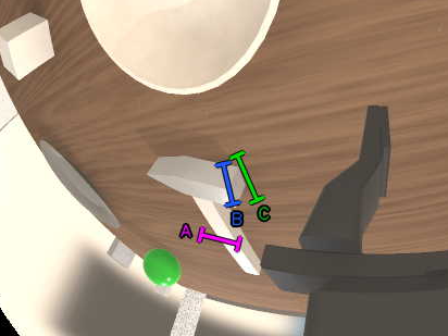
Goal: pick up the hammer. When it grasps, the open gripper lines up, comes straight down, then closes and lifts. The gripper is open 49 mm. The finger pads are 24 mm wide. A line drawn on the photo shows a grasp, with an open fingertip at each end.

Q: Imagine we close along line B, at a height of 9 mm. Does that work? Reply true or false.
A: true
